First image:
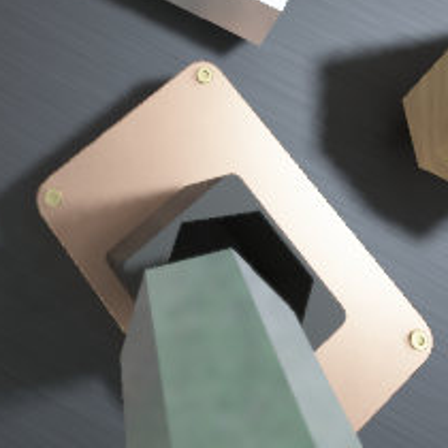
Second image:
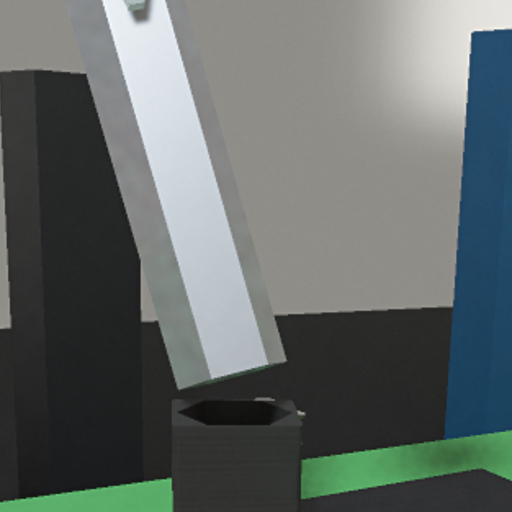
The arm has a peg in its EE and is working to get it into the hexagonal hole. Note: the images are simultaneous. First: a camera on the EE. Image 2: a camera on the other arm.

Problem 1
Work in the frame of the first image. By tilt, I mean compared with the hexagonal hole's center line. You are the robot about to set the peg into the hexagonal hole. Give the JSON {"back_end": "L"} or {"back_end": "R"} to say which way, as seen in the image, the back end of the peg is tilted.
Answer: {"back_end": "L"}
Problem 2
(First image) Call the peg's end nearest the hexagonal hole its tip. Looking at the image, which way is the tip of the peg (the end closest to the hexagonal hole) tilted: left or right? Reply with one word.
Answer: right
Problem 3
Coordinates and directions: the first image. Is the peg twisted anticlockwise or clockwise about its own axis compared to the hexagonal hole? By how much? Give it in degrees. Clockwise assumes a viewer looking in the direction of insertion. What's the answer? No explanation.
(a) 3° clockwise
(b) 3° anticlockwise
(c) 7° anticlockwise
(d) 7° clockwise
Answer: c
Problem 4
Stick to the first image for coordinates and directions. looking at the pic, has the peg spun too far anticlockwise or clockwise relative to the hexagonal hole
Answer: anticlockwise
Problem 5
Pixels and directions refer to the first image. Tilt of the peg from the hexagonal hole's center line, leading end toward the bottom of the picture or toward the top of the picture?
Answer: up
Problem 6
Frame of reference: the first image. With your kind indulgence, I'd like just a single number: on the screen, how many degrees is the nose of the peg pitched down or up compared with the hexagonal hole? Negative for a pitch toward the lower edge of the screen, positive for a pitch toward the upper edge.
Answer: +22°
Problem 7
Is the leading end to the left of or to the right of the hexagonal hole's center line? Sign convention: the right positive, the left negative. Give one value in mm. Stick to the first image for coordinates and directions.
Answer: -8.0
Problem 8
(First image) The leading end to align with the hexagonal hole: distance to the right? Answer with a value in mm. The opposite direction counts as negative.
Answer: +8.0
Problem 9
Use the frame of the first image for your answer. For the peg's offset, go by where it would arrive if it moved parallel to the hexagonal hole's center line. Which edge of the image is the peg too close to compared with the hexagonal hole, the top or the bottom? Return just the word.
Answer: bottom
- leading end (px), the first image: (206, 333)
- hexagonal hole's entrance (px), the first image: (234, 292)
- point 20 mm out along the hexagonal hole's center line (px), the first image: (257, 302)
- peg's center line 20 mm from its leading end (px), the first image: (224, 396)
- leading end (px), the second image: (233, 375)
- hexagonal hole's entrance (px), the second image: (235, 412)
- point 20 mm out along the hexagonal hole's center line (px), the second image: (236, 348)
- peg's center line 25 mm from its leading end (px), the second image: (211, 298)
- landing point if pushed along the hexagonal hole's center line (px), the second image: (233, 404)
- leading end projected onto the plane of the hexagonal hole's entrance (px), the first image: (198, 327)
